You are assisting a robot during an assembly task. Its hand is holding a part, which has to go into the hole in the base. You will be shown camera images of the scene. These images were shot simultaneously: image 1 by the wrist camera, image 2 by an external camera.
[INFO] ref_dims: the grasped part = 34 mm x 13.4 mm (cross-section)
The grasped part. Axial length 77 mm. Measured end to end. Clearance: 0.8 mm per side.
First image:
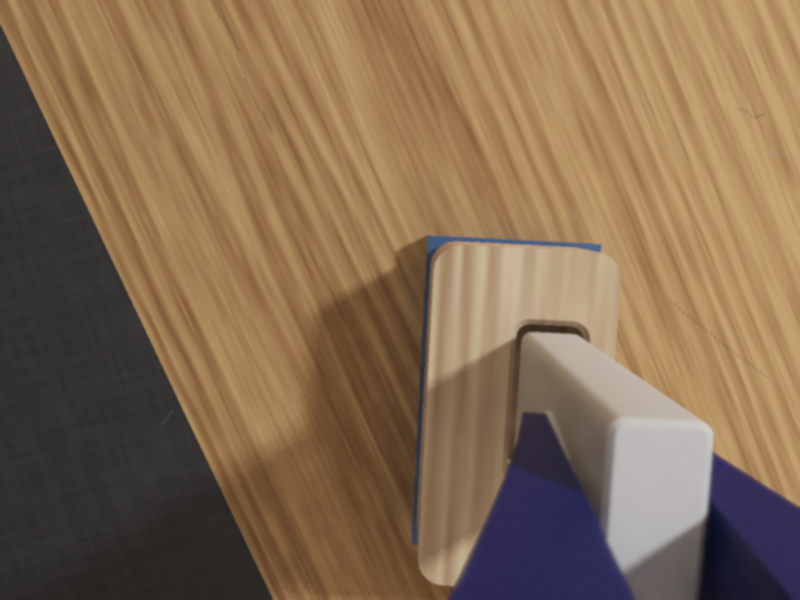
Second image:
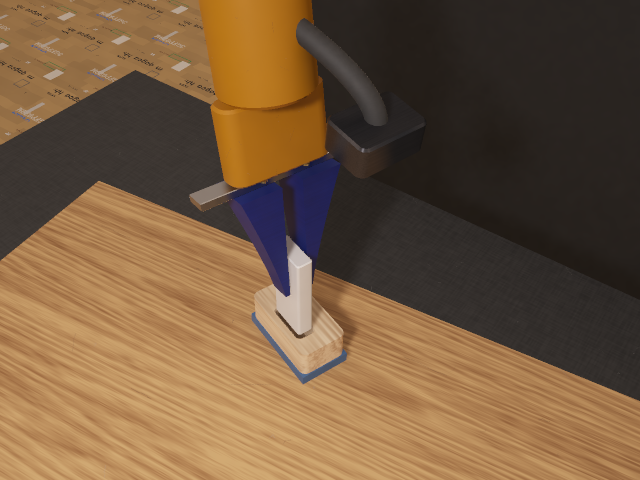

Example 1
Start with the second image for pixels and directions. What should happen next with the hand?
It's lined up and straight, so guide it straight in.
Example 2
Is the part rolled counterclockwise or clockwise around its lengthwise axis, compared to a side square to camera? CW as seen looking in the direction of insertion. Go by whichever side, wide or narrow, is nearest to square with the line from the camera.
counterclockwise
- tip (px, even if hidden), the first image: (546, 408)
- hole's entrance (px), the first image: (546, 405)
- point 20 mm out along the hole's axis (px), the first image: (562, 428)
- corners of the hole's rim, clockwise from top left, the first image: (517, 324), (585, 327), (574, 484), (507, 481)
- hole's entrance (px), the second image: (294, 320)
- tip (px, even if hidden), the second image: (294, 318)
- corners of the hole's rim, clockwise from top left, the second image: (274, 310), (290, 302), (314, 330), (298, 338)
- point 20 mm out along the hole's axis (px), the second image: (294, 303)
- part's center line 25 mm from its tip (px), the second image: (293, 298)
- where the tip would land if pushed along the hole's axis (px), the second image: (294, 319)
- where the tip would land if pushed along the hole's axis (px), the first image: (545, 407)
